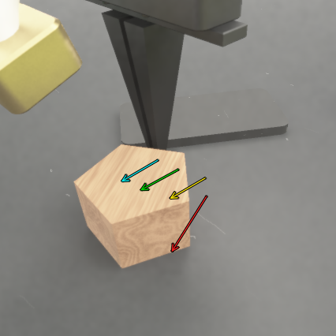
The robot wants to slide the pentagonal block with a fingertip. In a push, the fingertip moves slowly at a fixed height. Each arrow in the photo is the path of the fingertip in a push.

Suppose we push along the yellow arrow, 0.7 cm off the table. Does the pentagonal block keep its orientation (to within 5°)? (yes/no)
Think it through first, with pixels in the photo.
The push goes from (205, 178) to (170, 198).
In the photo, it goes mostly left.
The center of mass is at (139, 201). Projected to the push's height, it's at (141, 215).
The push's line passes through the center of mass.
Pushing left, through the center of mass, slides it with almost no turn.
Answer: yes
